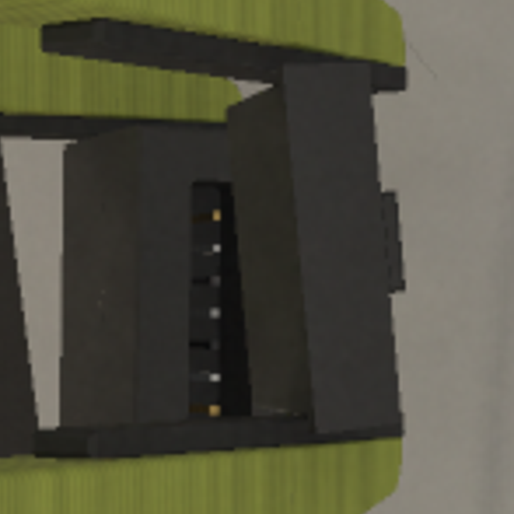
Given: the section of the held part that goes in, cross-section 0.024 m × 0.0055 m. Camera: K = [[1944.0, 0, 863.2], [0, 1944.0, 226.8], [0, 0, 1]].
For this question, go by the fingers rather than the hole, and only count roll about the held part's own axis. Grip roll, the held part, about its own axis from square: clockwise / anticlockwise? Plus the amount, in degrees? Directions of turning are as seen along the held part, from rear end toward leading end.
anticlockwise, 6°

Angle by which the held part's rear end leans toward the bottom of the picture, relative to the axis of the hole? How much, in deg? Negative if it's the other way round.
0

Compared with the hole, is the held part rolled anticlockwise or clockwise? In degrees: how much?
anticlockwise, 6°

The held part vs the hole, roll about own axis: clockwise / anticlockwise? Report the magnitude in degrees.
anticlockwise, 6°

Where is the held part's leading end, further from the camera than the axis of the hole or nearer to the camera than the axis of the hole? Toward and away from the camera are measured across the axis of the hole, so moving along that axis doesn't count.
nearer

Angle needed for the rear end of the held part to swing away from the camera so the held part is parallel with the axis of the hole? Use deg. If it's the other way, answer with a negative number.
9
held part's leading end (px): (273, 253)
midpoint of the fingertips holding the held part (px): (379, 252)
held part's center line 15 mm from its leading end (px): (317, 249)
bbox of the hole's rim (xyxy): [187, 179, 253, 446]
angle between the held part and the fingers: 58°
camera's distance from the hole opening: 18.9 cm
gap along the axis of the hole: 26.9 mm
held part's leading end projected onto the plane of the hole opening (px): (165, 262)
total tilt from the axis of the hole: 9°
